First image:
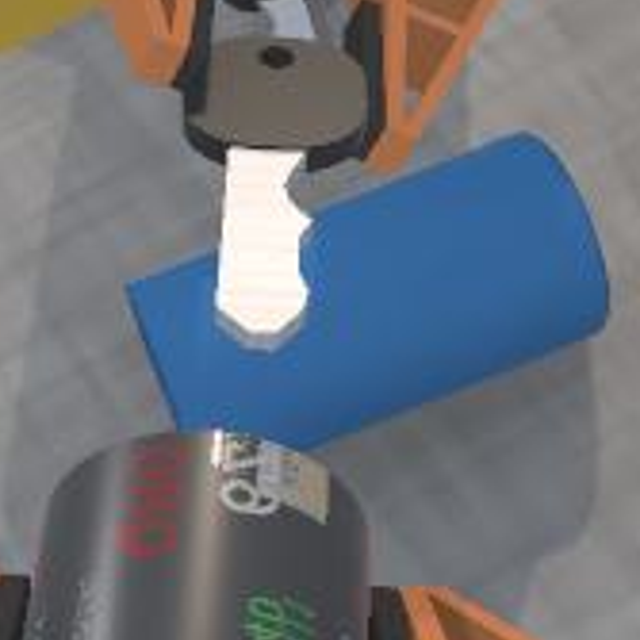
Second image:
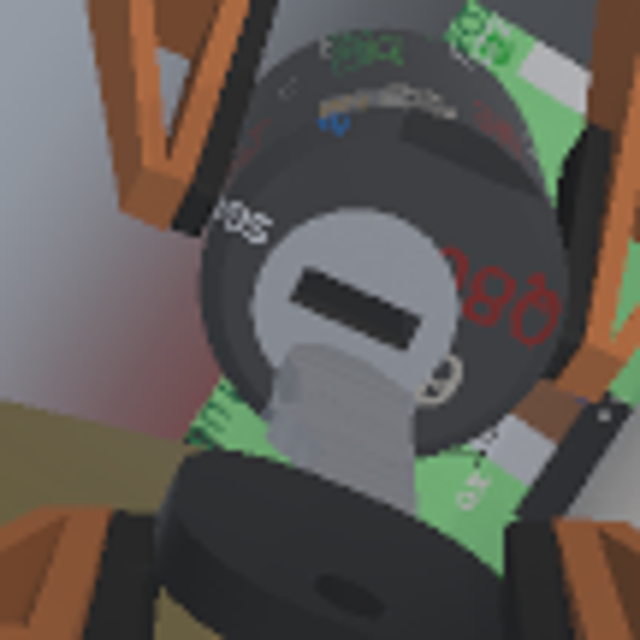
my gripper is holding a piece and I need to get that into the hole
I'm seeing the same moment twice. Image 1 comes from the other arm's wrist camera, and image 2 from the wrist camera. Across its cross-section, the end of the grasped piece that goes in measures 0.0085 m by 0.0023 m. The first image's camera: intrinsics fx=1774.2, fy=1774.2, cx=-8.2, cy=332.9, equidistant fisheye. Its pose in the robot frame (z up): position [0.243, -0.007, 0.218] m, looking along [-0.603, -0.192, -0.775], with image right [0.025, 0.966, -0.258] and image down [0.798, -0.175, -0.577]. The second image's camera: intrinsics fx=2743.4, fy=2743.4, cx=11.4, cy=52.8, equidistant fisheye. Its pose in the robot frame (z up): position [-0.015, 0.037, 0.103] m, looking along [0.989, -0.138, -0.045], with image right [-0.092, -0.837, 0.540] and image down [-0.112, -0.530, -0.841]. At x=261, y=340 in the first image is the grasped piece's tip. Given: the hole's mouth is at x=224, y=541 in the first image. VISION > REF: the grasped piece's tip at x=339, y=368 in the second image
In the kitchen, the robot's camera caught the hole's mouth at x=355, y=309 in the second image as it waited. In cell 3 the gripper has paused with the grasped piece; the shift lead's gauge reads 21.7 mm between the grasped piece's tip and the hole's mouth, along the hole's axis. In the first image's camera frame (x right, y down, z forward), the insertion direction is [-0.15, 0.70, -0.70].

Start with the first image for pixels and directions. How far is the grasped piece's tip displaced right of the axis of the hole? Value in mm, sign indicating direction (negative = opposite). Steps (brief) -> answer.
Tip at x=261, y=340, hole at x=224, y=541
Gap along the axis ≈ 21.7 mm
Pushed straight in, it lands at x=249, y=527
Its miss has a component of 24.2 px right
Scale that way ≈ 12.3 px/mm
Offset = 24.2 / 12.3 = 2.0 mm
So: 2.0
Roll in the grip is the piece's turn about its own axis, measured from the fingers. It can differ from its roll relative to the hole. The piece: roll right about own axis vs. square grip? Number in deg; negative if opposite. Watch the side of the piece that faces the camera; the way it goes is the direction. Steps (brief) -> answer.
Across its tip, its midline runs from x=247, y=339 to x=275, y=341
Square in the fingers, that would run from x=248, y=335 to x=274, y=345
So it's rolled about 22° left
So: -22
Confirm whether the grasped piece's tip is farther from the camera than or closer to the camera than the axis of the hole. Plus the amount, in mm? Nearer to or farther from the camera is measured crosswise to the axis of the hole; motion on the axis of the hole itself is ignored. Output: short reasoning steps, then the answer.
The first image: tip at x=261, y=340, hole at x=224, y=541
The second image: tip at x=339, y=368, hole at x=355, y=309
Let g be the gap along the axis, d the offset away from the first image's camera, and s the offset to the right in the first image
s ≈ 2.0 mm
In the first image it looks 18.0 mm out along the axis: 0.78 g - 0.63 d + 0.01 s = 18.0
In the second image it looks 3.7 mm out along the axis: 0.28 g + 0.88 d - 0.39 s = 3.7
Solving: g = 21.6 mm, d = -1.8 mm
So: 1.8 mm closer
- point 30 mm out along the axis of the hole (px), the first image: x=243, y=291
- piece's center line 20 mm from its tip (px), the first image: x=269, y=196
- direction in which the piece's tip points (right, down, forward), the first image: [-0.15, 0.70, -0.70]
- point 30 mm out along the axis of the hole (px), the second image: x=356, y=450
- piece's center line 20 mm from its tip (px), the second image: x=338, y=476
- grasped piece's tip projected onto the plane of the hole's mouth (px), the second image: x=340, y=274
